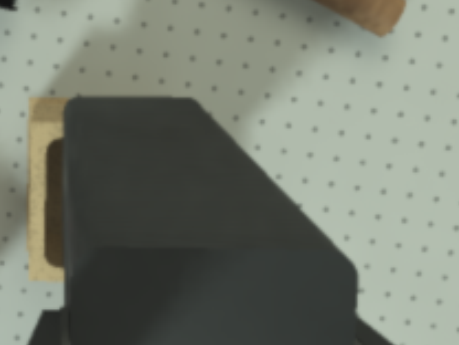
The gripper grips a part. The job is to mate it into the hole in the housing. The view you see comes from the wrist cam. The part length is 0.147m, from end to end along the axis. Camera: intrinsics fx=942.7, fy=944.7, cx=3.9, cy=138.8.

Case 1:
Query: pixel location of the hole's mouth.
(112, 204)

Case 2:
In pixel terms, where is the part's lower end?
(131, 164)

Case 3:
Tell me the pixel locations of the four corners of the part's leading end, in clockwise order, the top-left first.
(63, 96), (202, 96), (197, 231), (62, 229)

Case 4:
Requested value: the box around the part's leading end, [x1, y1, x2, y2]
[62, 96, 202, 231]

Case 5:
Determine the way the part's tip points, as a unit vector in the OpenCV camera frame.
[0.05, -0.19, 0.98]

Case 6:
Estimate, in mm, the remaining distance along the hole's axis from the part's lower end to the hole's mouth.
Hard to tell from this far: roughly 0 to 24 mm. A closer look would help.

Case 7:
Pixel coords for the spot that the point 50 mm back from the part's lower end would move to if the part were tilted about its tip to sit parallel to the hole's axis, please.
(146, 208)

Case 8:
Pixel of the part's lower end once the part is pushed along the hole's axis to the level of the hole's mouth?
(130, 161)

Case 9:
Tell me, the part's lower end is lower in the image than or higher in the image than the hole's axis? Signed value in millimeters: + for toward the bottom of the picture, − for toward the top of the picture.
-13.7

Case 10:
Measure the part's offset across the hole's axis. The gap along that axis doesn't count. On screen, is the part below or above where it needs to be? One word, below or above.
above

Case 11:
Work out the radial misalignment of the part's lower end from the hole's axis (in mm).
14.6 mm
